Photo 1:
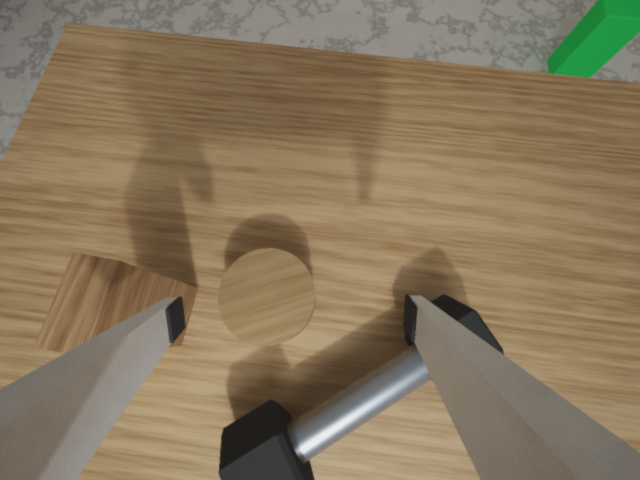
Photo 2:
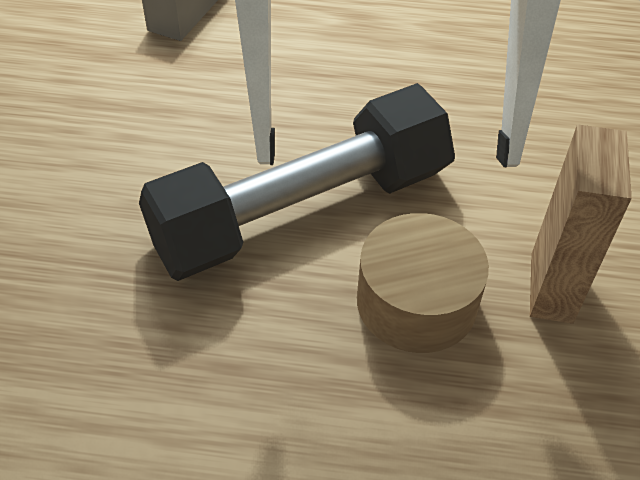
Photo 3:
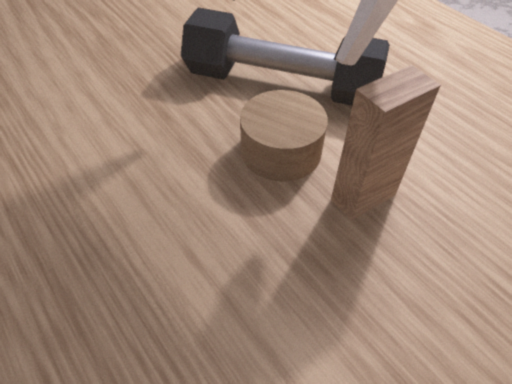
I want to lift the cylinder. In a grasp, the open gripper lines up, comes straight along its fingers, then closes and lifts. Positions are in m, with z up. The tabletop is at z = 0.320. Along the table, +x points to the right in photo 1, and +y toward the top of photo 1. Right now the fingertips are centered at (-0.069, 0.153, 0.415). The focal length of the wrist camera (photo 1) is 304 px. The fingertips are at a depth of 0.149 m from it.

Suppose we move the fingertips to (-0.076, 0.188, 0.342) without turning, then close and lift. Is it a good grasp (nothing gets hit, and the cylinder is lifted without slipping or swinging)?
Yes.

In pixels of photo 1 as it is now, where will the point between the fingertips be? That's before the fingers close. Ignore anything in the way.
(292, 269)

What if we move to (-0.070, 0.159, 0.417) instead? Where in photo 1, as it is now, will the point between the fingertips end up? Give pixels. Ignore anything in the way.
(291, 297)

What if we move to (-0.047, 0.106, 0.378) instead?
(335, 400)
